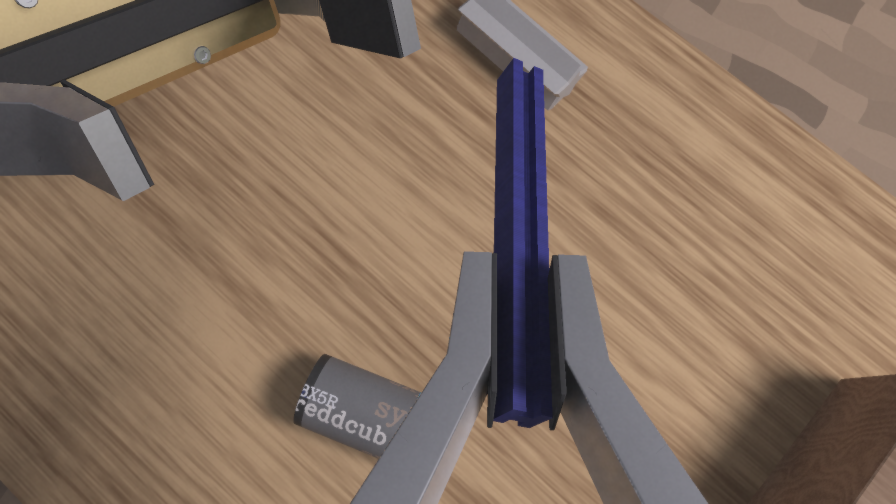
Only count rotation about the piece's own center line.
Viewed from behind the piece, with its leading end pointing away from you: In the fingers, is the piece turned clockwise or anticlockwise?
Clockwise
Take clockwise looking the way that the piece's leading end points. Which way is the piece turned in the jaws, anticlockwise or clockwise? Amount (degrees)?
26 deg clockwise
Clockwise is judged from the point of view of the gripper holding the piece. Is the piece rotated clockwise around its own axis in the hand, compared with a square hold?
Yes
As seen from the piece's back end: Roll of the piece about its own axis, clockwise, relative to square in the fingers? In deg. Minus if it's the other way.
26
